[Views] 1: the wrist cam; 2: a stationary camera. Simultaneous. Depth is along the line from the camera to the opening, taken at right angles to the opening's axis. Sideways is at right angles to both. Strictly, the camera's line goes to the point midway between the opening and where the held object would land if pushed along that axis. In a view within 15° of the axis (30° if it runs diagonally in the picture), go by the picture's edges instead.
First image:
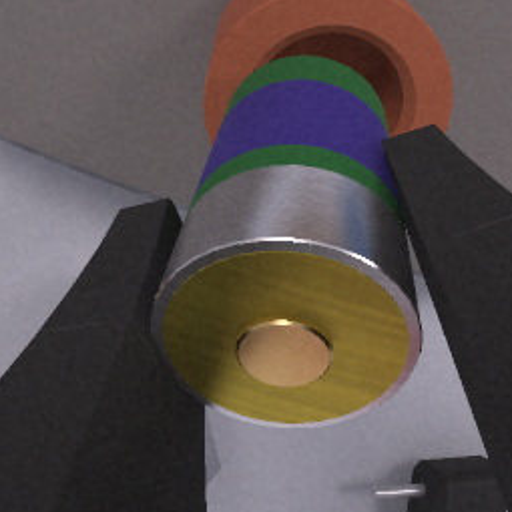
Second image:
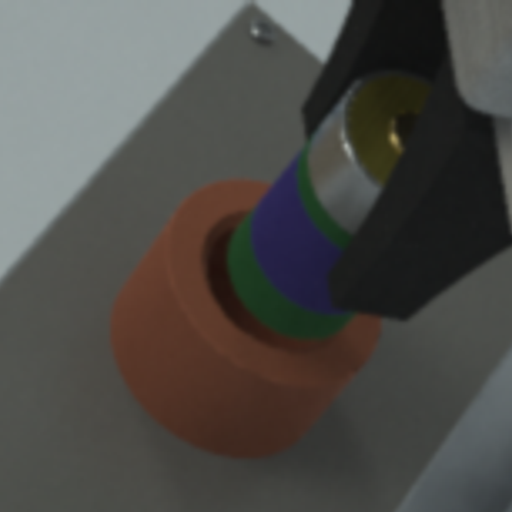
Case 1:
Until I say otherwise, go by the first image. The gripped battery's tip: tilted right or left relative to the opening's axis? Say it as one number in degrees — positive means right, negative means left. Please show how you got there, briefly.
Tip at (305, 130)
50 mm back along its center line: (284, 348)
If it were straight, that would be at (341, 350)
The difference has a component of 54.9 px left
At about 10.58 px/mm, that's 54.9 / 10.58 = 5.2 mm
Its tail end leans asin(5.2 / 50) = 6° that way, so its tip points right
Answer: 6

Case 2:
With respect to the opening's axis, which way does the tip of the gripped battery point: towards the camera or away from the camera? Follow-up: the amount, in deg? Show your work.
If it were straight, the gripped battery would be seen about 26° from end-on
It's seen about 25° from end-on
Its tail end leans 26 - 25 = 1° towards the camera, so its tip points away from the camera
Answer: away, 1°

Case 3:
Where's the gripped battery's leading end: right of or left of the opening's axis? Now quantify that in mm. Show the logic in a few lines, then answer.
Tip at (305, 130), opening at (330, 108)
Gap along the axis ≈ 8.9 mm
Pushed straight in, it lands at (302, 108)
Its miss has a component of 28.0 px left
Scale that way ≈ 5.78 px/mm
Offset = 28.0 / 5.78 = 4.8 mm
Answer: left, 4.8 mm
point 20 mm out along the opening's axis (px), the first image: (344, 162)
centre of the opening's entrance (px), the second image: (276, 281)
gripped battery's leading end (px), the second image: (293, 275)
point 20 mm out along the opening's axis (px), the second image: (323, 221)
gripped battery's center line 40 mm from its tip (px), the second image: (387, 168)
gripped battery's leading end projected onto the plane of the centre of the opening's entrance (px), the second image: (272, 301)

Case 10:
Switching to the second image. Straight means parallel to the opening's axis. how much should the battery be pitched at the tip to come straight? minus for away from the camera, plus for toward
+6°

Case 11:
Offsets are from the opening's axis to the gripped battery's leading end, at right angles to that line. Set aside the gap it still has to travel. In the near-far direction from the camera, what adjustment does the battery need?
Move it farther from the camera.

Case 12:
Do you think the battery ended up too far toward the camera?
Yes
